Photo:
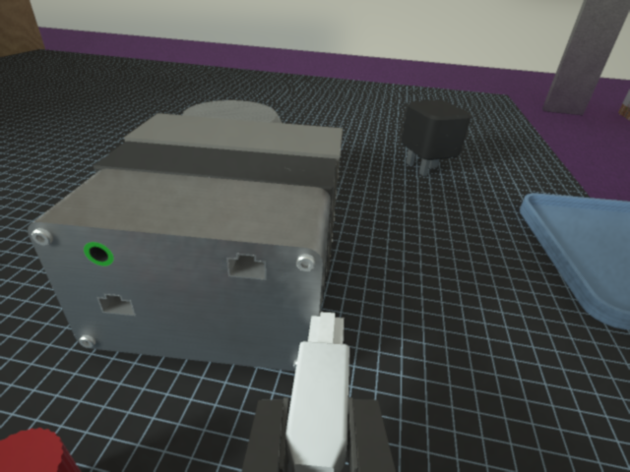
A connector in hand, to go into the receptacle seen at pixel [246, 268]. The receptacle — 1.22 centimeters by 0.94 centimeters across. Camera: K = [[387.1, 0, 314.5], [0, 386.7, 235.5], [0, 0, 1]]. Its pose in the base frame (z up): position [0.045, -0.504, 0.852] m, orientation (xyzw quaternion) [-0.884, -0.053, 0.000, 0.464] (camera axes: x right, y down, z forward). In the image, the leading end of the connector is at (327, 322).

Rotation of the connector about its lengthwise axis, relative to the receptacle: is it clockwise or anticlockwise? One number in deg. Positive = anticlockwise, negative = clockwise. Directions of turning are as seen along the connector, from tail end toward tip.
+3
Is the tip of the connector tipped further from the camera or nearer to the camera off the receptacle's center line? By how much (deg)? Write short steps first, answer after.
Tip at (327, 322)
30 mm back along its center line: (320, 397)
If it were straight, that would be at (320, 397)
The difference has a component of 0.0 px further from the camera
At about 1.97 px/mm, that's 0.0 / 1.97 = 0.0 mm
Its tail end leans asin(0.0 / 30) = 0° that way
So: 0 degrees
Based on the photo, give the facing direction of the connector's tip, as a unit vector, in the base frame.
[0.00, 1.00, 0.00]
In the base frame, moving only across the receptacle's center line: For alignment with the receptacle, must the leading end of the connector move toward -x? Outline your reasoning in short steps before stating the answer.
Move to the right ≈ -31.7 mm, along [0.99, 0.00, -0.14]
Move further from the camera ≈ -17.5 mm, along [-0.14, 0.00, -0.99]
x: -31.7 × 0.99 + -17.5 × -0.14 = -28.9 mm
So: yes
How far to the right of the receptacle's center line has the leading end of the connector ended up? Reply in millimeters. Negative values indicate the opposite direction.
+31.7
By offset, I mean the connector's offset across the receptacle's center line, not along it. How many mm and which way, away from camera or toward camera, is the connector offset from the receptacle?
17.5 mm away from the camera.
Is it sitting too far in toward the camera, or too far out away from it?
Too far out away from it
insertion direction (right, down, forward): [0.09, -0.56, 0.82]
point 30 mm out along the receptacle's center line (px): (220, 338)
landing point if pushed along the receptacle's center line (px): (327, 322)
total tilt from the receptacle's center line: 0 degrees
